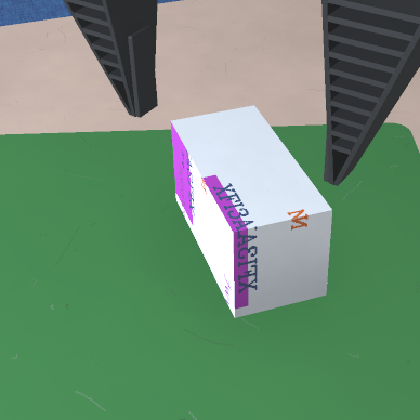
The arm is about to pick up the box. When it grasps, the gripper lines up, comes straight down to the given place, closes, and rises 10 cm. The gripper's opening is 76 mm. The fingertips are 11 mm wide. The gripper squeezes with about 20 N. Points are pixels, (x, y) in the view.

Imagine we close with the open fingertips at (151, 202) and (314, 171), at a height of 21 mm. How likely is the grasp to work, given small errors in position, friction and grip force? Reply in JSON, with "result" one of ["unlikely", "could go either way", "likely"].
{"result": "likely"}
